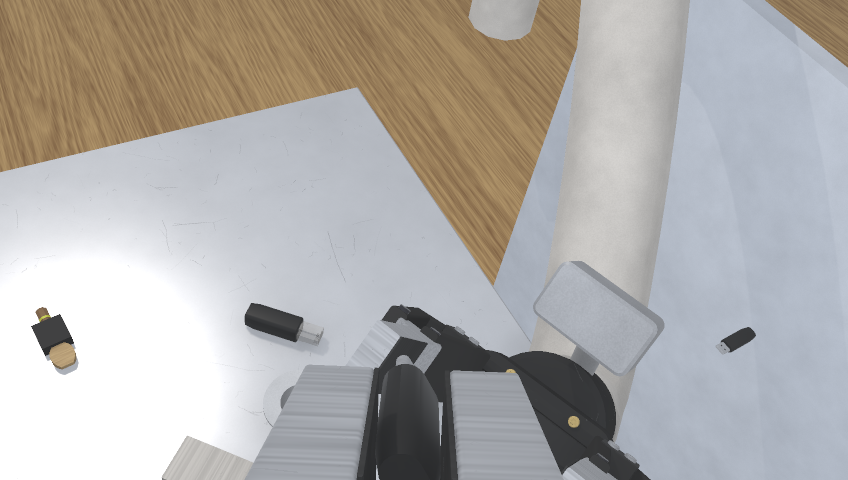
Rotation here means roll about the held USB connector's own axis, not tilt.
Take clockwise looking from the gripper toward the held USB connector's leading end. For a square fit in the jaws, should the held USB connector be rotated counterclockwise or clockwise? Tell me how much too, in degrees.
Clockwise, 30.5°
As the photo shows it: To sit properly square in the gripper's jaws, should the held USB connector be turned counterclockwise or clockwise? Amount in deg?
Clockwise, 30.5°
